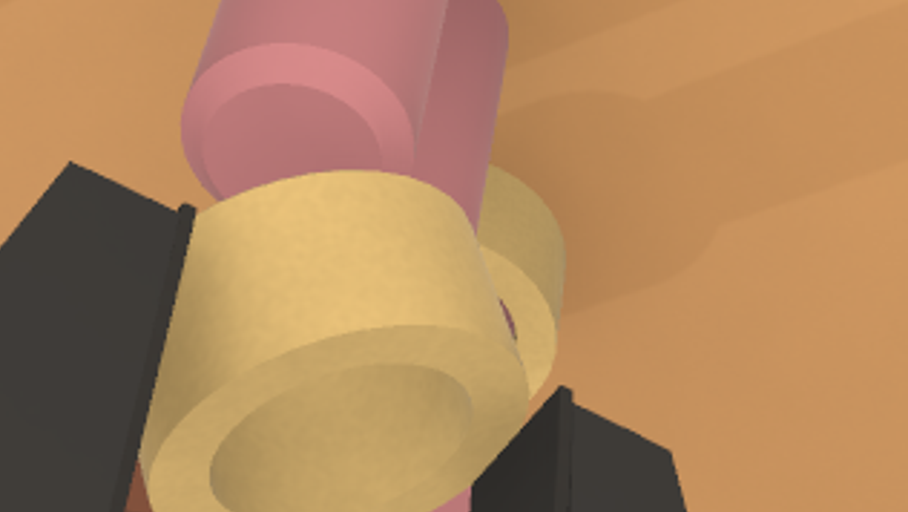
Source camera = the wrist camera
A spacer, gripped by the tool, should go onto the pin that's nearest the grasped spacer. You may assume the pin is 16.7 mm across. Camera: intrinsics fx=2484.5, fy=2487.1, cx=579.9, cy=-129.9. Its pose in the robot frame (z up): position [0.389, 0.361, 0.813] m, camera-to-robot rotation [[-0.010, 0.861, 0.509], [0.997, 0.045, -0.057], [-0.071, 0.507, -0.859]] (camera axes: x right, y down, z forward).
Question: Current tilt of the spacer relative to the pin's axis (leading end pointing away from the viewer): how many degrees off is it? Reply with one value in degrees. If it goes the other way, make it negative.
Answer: -10

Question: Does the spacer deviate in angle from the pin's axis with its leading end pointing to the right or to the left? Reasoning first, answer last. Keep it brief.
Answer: Leading end at (295, 289)
10 mm back along its center line: (332, 411)
If it were straight, that would be at (268, 390)
The difference has a component of 67.5 px to the right
At about 15.5 px/mm, that's 67.5 / 15.5 = 4.4 mm
Its rear end leans asin(4.4 / 10) = 26° that way, so its leading end points to the left
=> Left

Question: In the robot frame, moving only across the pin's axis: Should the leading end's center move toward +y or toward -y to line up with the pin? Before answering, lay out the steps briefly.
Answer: Move to the right ≈ -2.5 mm, along [0.25, 0.97, 0.00]
Move away from the viewer ≈ -3.6 mm, along [0.97, -0.25, 0.00]
y: -2.5 × 0.97 + -3.6 × -0.25 = -1.5 mm
=> -y

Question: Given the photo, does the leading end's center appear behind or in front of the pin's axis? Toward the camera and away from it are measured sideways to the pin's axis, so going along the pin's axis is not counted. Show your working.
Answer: Leading end at (295, 289), pin at (292, 157)
Gap along the axis ≈ 9.0 mm
Pushed straight on, it lands at (316, 206)
Its miss has a component of 40.8 px away from the viewer
Scale that way ≈ 11.17 px/mm
Offset = 40.8 / 11.17 = 3.7 mm
=> Behind

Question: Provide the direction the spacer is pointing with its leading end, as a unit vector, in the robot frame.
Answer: [-0.26, -0.38, -0.89]

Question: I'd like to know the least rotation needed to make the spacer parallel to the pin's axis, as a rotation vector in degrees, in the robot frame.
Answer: [23, -15, 0]

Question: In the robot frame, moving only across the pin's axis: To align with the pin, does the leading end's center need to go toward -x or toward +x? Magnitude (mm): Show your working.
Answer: Move to the right ≈ -2.5 mm, along [0.25, 0.97, 0.00]
Move away from the viewer ≈ -3.6 mm, along [0.97, -0.25, 0.00]
x: -2.5 × 0.25 + -3.6 × 0.97 = -4.1 mm
=> -x, 4.1 mm

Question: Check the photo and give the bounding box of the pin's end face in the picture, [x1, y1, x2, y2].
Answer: [202, 84, 382, 229]

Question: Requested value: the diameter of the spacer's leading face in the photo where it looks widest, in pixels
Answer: 377 px

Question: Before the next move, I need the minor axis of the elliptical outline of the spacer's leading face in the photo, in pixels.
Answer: 211 px

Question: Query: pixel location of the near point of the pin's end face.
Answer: (311, 87)

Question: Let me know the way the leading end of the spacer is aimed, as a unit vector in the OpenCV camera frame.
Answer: [-0.32, -0.69, 0.65]

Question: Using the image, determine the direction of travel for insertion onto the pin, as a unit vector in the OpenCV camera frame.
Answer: [0.07, -0.51, 0.86]

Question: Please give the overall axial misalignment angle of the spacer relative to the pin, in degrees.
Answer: 27 deg
